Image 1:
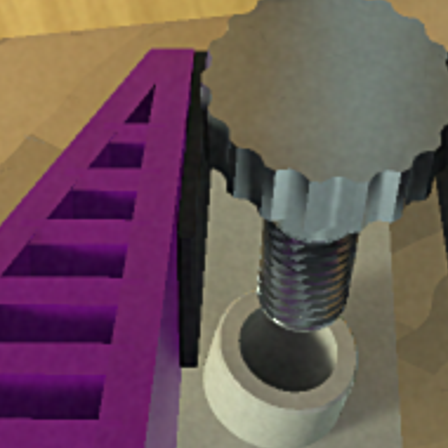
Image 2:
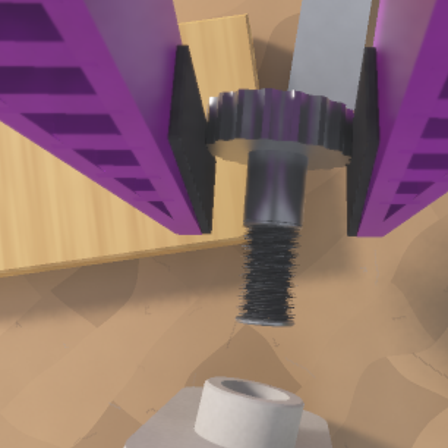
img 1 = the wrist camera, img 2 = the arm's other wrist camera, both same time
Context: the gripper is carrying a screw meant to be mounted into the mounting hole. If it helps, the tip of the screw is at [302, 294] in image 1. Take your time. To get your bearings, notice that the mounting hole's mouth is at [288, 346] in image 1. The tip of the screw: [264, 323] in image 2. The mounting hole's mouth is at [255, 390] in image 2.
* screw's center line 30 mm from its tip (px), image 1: [327, 108]
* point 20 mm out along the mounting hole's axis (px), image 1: [330, 238]
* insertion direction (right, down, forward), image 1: [-0.21, 0.74, 0.64]
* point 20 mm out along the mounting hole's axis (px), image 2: [283, 267]
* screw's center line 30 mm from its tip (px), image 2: [279, 136]
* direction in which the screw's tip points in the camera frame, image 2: [-0.08, 1.00, -0.04]
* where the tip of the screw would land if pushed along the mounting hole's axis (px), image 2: [249, 389]
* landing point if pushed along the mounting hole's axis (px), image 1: [280, 349]
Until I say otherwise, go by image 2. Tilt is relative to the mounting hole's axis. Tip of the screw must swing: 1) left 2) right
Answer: 1
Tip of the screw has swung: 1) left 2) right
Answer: 2
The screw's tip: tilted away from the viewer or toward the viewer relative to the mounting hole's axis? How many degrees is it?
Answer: 0°
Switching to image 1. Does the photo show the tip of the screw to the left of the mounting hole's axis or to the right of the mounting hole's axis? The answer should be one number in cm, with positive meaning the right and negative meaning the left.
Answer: -0.1
